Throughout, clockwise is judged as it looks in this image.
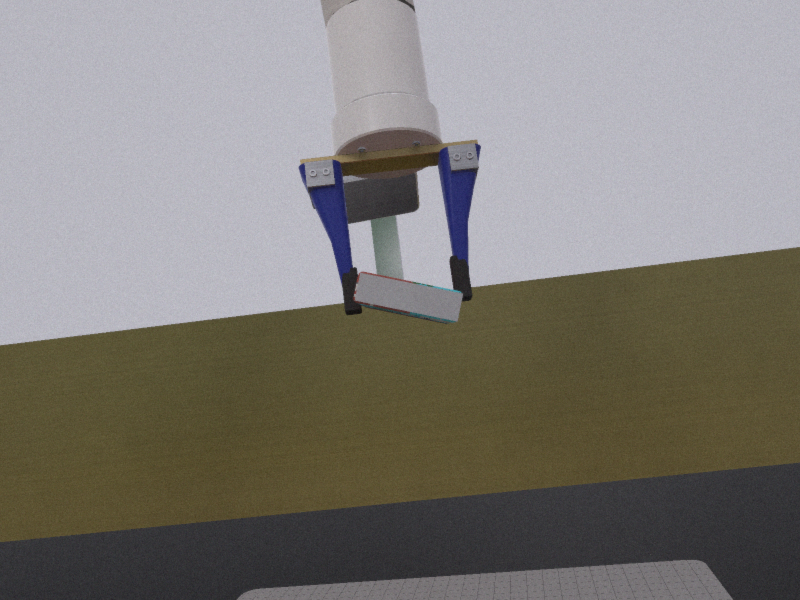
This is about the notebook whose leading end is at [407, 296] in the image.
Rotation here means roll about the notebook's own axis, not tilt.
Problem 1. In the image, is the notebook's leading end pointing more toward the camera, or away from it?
Toward

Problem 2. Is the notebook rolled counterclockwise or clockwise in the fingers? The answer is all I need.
Clockwise

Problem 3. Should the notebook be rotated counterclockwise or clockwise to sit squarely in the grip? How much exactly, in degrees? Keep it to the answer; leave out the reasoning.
18° counterclockwise
